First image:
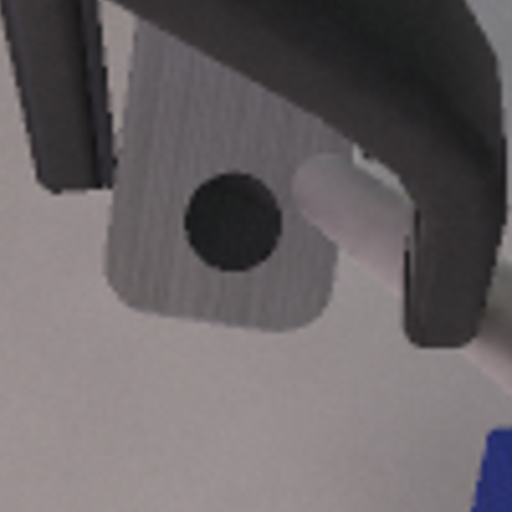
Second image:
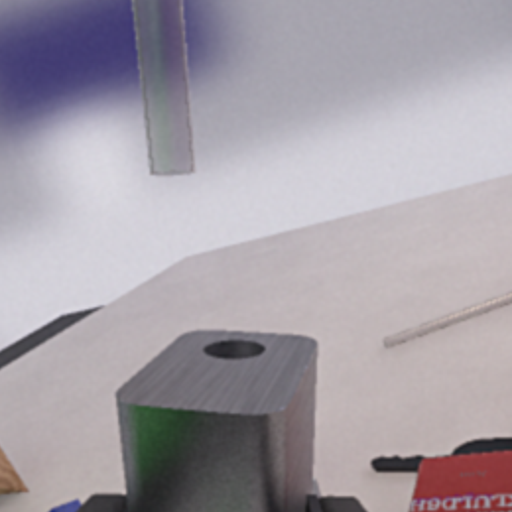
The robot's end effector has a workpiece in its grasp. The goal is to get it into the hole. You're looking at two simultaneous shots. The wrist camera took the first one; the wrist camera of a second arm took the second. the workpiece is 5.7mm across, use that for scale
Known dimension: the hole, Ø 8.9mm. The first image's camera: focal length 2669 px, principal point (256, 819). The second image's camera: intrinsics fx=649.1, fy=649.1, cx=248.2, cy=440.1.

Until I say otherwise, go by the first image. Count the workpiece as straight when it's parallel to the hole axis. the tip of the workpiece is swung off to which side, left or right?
left
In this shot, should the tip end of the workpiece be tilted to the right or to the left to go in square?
It should be tilted to the right.
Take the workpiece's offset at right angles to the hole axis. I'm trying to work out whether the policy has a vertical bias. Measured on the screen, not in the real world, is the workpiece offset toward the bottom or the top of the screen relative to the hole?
Top
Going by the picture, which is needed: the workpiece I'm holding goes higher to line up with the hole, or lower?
lower
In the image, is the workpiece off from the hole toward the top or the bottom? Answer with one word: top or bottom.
top
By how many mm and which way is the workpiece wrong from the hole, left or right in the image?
7 mm right
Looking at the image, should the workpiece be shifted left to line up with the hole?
Yes
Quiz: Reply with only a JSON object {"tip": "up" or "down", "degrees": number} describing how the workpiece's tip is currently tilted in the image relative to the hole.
{"tip": "up", "degrees": 9}
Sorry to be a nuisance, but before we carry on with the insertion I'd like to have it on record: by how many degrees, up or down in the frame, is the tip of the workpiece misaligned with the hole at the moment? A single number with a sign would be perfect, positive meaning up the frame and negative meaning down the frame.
+9°
